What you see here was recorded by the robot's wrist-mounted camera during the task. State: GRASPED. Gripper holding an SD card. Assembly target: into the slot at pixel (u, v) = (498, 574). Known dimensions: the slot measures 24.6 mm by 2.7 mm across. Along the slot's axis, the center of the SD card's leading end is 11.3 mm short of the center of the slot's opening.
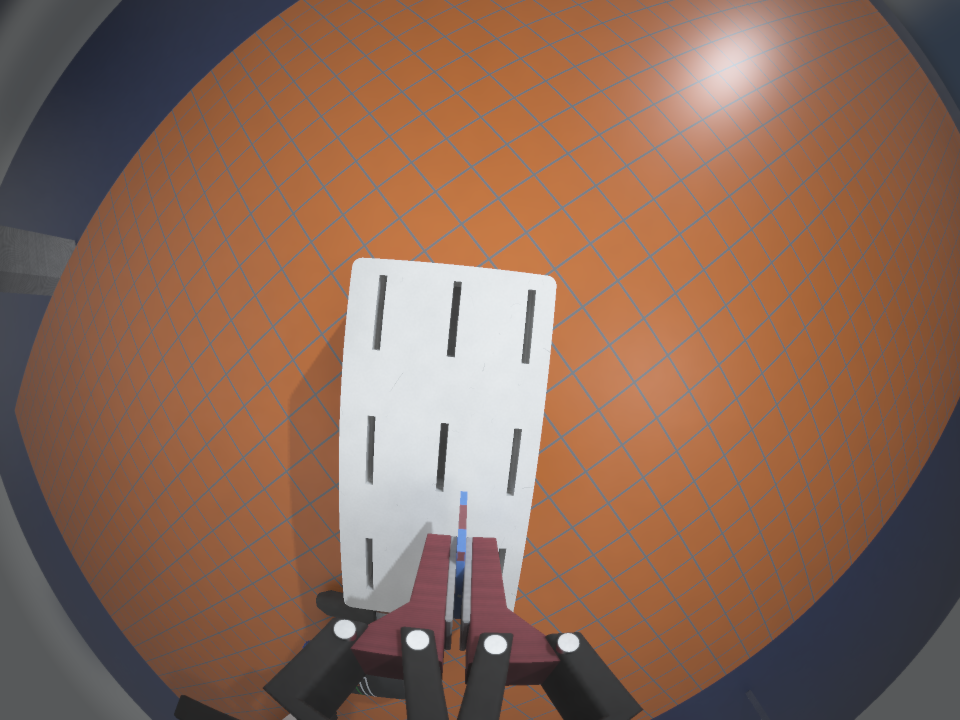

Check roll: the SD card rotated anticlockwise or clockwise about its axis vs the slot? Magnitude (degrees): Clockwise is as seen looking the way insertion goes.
1.4° anticlockwise
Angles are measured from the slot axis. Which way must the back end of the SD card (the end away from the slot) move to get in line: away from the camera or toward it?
Toward it
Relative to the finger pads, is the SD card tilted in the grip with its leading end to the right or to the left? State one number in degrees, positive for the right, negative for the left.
0.0
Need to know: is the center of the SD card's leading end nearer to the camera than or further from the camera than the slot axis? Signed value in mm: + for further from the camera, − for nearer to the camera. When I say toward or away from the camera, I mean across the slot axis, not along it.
-31
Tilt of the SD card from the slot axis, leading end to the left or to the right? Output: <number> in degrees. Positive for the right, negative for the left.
3.9
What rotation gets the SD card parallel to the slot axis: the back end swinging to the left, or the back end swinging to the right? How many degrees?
3.9° right
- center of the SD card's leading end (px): (461, 523)
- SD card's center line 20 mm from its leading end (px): (460, 560)
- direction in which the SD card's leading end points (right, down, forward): [-0.02, -0.13, 0.99]
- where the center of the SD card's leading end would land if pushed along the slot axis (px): (460, 508)
